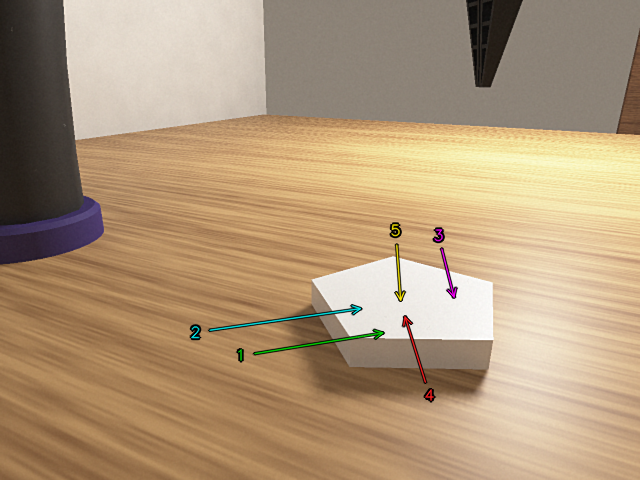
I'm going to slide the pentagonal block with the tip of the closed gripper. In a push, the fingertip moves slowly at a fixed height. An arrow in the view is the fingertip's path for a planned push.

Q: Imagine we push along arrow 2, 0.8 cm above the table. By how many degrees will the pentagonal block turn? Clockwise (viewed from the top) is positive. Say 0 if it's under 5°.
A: 0
